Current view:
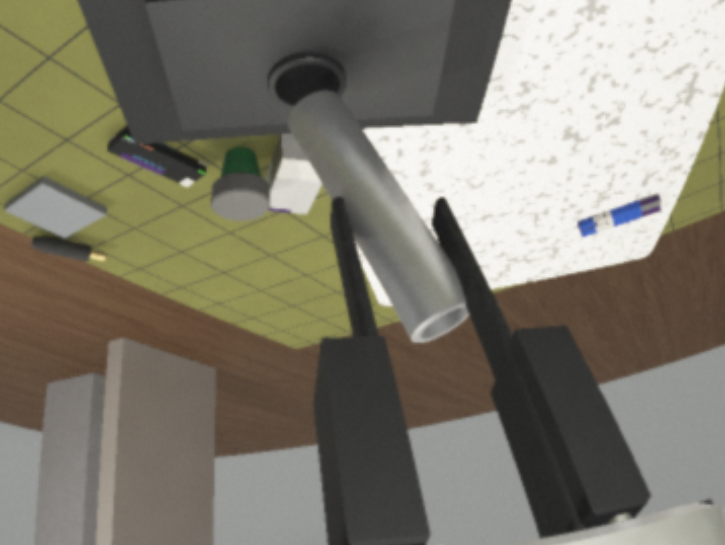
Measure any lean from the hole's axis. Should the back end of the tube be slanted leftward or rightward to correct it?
It should be slanted leftward.
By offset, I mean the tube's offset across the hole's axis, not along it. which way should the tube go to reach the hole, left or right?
left
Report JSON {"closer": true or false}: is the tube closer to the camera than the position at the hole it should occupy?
{"closer": false}
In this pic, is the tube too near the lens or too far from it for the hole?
Too far
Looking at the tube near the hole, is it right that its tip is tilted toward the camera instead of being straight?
No
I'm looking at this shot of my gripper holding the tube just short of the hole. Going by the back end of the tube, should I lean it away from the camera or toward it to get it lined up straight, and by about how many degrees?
Away from the camera, 3°
